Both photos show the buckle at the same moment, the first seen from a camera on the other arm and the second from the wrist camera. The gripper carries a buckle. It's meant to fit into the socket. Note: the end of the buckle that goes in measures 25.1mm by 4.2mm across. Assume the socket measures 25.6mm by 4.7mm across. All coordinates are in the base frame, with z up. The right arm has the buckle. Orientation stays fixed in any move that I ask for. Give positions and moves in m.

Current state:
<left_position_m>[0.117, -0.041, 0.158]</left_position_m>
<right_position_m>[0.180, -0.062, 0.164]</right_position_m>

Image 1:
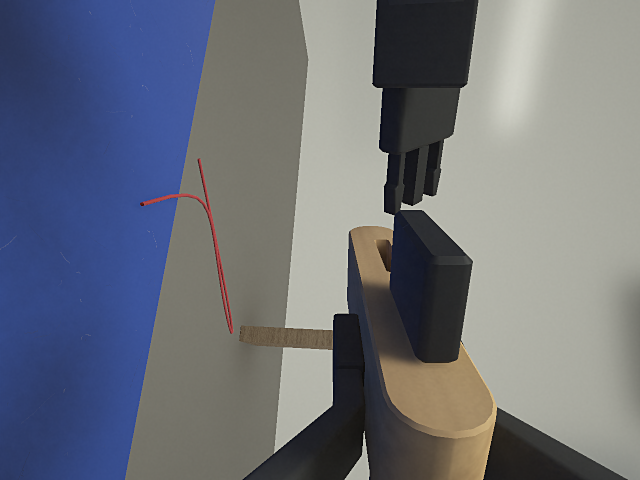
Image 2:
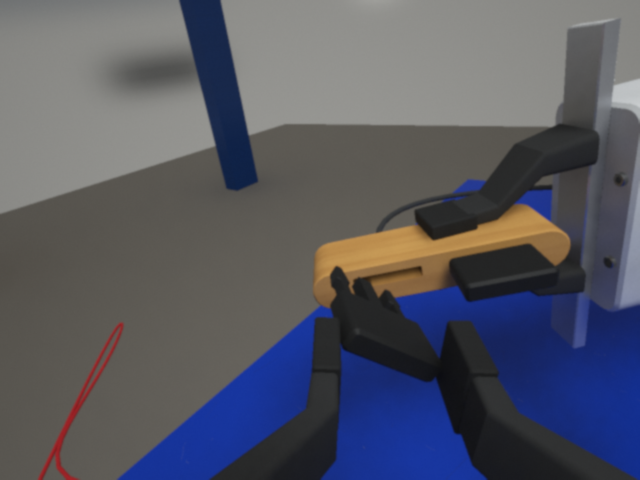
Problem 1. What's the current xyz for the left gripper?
[0.117, -0.041, 0.158]
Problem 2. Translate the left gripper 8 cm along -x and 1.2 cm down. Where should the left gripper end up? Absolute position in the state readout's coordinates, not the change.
[0.037, -0.041, 0.146]
